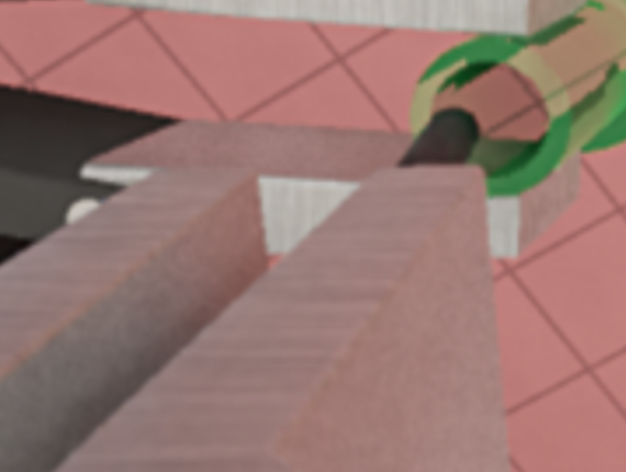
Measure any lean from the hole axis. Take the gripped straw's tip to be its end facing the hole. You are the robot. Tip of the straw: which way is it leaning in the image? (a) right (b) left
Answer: b

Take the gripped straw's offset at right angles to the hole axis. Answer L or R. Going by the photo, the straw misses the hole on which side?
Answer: L

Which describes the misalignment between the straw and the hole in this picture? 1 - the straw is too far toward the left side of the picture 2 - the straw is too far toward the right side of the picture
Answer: 1
